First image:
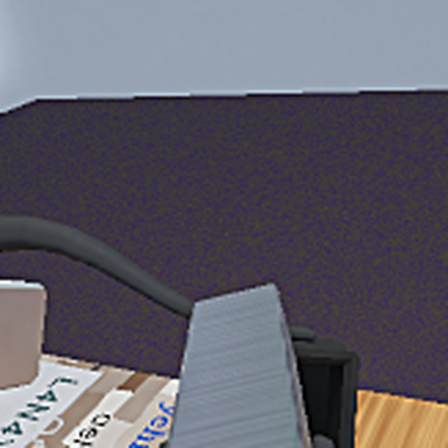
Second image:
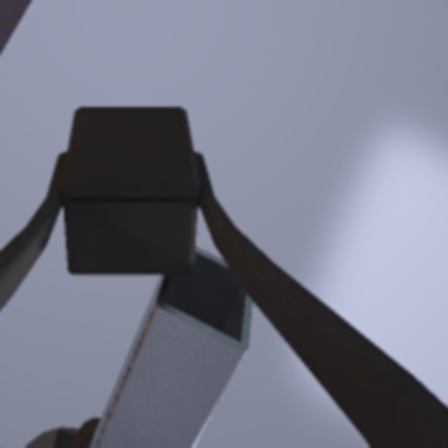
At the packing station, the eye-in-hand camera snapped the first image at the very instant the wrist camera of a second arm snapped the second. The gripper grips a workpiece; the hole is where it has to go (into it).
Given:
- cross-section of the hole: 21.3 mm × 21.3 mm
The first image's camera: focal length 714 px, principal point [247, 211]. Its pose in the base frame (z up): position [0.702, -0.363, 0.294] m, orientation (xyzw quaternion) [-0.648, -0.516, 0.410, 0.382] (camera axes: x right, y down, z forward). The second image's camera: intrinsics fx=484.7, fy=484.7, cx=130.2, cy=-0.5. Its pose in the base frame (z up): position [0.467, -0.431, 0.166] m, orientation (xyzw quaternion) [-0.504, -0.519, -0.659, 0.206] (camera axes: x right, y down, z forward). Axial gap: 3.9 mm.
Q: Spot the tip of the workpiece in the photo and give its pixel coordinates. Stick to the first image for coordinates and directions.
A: [244, 333]

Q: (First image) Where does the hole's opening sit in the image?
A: [298, 407]

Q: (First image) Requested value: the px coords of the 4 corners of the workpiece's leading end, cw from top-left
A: [191, 303], [276, 282], [296, 362], [213, 381]

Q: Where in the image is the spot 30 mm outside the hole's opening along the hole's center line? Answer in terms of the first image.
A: [318, 440]

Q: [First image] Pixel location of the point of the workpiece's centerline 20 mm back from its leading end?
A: [245, 369]

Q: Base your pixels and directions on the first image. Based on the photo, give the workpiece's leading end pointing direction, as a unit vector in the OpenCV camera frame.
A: [-0.01, -0.20, 0.98]

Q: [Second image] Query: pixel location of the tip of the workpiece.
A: [208, 289]

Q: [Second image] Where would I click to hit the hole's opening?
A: [130, 223]

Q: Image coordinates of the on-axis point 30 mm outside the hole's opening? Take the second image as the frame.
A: [130, 306]

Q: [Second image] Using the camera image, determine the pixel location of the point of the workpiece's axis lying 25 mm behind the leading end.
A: [174, 362]

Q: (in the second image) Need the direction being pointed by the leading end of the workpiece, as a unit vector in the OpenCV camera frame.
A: [0.27, -0.90, -0.35]

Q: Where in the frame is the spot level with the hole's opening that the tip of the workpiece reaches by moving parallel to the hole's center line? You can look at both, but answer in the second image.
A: [209, 276]

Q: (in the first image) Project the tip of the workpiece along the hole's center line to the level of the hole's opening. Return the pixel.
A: [243, 331]

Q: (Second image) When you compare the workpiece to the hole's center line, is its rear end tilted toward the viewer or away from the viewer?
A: Toward

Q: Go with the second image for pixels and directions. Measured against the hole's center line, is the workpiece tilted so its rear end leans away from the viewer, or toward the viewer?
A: Toward

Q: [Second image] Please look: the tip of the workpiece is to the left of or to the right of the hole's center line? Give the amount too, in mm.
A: Right, 18.5 mm

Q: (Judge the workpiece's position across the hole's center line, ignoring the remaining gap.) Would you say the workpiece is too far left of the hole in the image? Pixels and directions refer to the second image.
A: No

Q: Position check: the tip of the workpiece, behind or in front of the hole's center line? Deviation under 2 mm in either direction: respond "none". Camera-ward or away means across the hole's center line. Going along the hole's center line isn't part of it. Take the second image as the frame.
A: In front

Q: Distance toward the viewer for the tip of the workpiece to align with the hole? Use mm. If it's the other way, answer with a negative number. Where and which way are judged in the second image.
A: -12.4

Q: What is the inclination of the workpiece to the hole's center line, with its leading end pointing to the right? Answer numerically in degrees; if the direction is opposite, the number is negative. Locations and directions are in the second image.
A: +15

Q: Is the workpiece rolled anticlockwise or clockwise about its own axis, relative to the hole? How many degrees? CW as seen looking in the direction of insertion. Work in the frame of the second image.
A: Anticlockwise, 19 deg

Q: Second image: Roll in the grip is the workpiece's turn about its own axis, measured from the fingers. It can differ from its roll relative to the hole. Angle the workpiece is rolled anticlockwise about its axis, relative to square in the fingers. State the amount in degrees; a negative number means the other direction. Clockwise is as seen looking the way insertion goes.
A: +13

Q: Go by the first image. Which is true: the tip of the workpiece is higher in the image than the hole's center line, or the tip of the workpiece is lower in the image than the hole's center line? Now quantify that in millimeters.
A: Higher, 18.1 mm

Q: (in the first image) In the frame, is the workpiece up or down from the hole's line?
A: It's up from the line in the frame.

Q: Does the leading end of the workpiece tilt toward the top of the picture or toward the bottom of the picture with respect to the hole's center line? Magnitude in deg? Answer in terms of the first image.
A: Up, 15 deg

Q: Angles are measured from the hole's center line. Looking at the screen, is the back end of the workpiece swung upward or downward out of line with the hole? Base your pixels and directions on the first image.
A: downward
